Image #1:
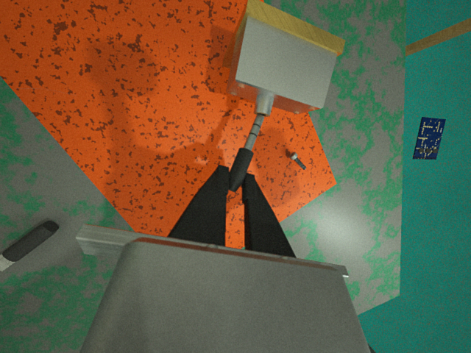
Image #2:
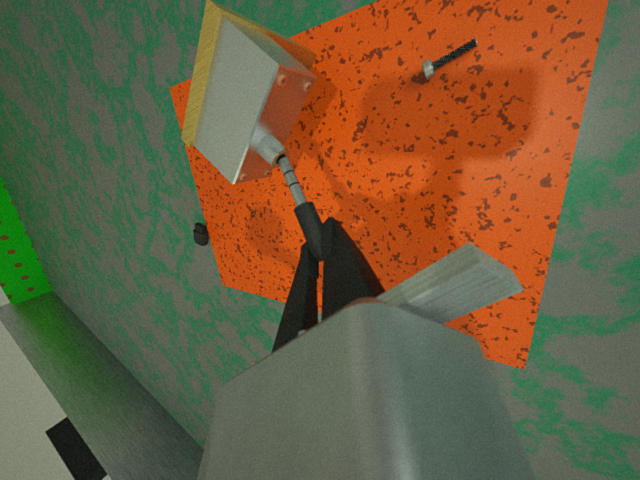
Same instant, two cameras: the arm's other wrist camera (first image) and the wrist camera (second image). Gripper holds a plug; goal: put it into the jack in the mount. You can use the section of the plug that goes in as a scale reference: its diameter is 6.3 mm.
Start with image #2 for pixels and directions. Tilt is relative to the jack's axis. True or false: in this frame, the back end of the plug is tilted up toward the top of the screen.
False
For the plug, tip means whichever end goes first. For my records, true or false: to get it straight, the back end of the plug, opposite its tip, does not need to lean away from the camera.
False
